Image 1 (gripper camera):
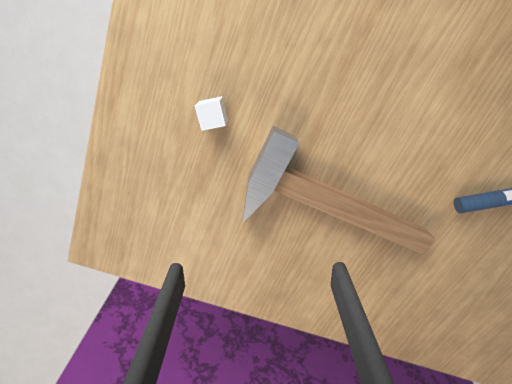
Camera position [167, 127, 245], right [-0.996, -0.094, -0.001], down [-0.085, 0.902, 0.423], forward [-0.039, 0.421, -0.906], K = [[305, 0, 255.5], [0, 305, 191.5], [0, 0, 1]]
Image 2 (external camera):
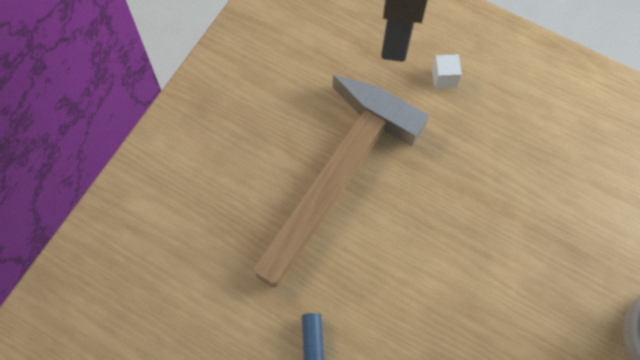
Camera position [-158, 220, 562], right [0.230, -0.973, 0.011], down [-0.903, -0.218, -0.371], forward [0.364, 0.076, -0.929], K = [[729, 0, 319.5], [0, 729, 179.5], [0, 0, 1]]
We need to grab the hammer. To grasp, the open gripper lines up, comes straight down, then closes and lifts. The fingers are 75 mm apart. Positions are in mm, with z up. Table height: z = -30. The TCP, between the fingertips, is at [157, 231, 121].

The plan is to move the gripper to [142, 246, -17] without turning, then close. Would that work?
No.
